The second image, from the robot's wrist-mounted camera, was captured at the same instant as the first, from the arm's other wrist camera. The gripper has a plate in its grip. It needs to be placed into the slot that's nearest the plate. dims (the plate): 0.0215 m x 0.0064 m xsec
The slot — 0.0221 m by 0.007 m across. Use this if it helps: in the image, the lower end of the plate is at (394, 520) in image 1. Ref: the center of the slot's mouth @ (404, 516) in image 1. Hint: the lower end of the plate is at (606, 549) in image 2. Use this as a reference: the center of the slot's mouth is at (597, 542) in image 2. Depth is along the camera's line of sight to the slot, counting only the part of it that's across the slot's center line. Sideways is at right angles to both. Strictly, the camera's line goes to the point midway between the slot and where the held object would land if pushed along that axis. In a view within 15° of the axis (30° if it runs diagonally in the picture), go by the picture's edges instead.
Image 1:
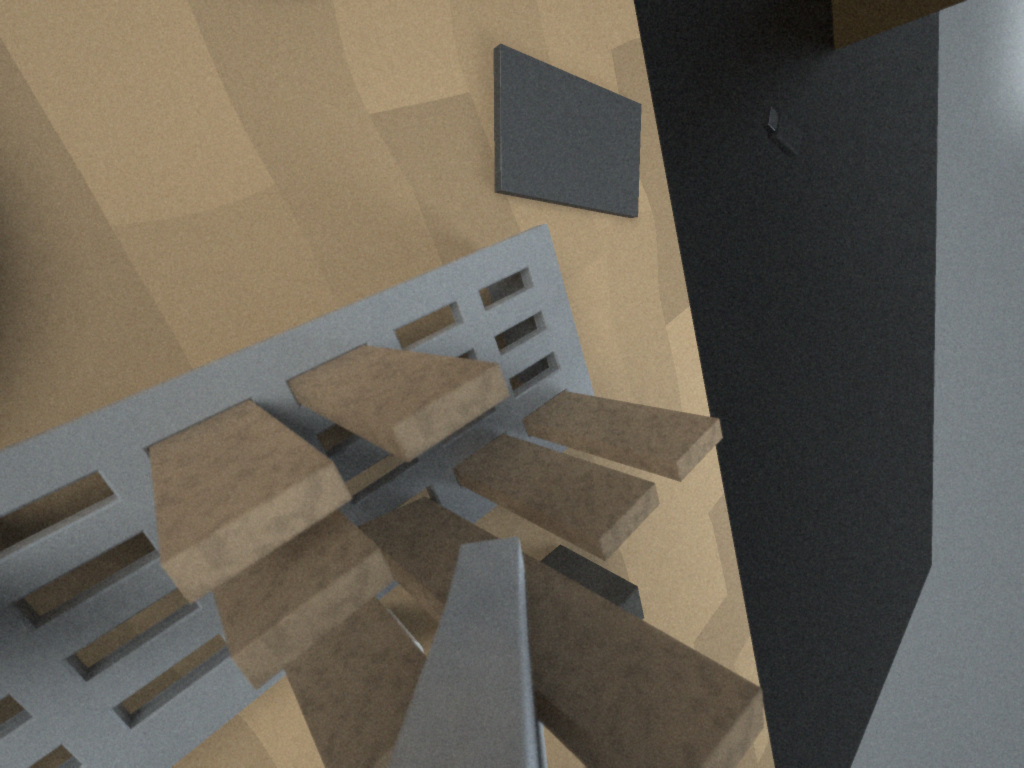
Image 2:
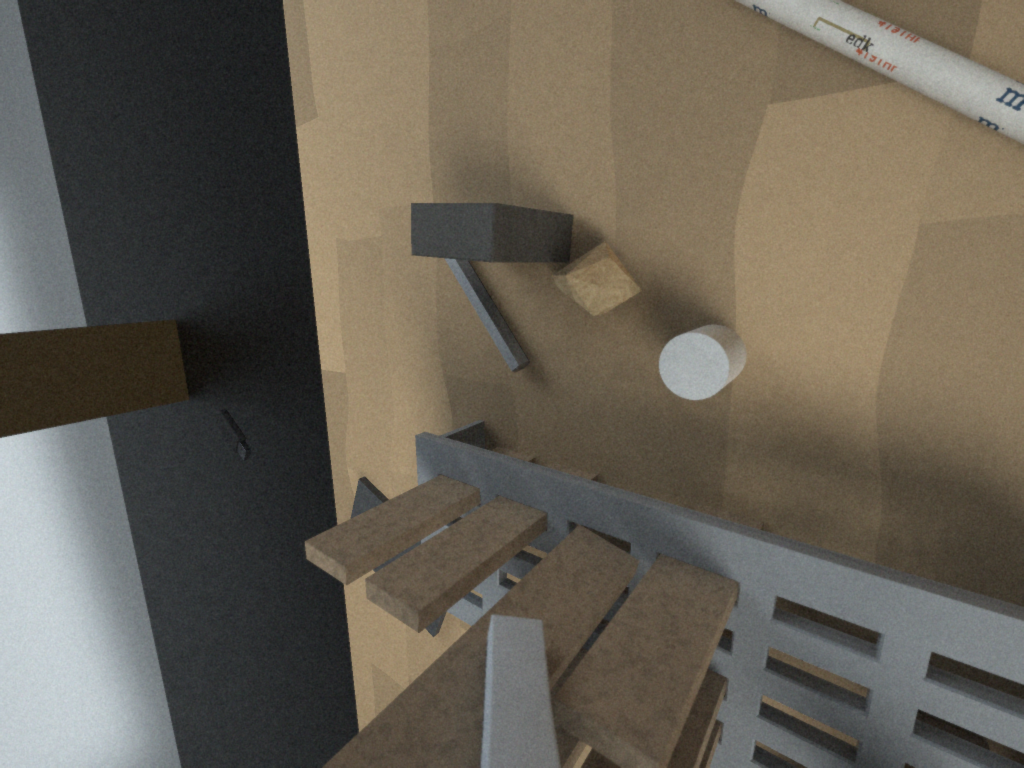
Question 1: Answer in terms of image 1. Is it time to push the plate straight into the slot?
No. Swing the plate's back end 2 degrees further from the camera, pivoting on its tip. Roll it 13 degrees anticlockwise, as seen from its back end. Shift the plate 2.7 mm toward the top of the picture and 2.2 mm further from the camera. Then slide it straight in.
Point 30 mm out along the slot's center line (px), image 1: (459, 556)
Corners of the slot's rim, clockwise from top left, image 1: (367, 530), (431, 485), (439, 503), (377, 549)
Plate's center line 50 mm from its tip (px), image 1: (494, 594)
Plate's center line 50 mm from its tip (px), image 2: (513, 653)
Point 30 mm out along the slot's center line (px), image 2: (548, 592)
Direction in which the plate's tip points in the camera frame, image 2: [0.61, -0.22, 0.76]
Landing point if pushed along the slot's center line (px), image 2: (606, 548)
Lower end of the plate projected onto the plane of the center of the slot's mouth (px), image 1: (394, 520)
